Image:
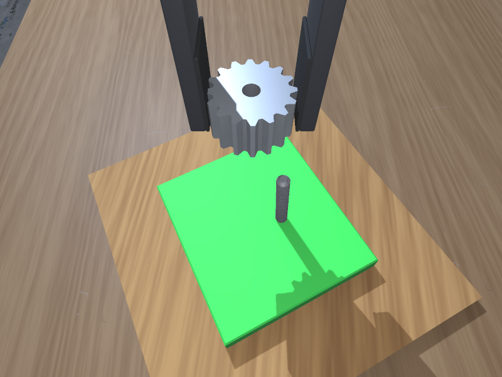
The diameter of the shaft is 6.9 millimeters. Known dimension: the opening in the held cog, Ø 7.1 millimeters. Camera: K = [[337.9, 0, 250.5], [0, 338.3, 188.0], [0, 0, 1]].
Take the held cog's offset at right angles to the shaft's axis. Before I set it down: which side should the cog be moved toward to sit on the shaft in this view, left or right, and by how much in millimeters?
Right, 14.1 millimeters

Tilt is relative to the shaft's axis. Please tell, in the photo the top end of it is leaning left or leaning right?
right

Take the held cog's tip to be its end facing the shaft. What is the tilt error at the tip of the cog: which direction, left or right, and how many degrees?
Left, 3°

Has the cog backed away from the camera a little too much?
Yes
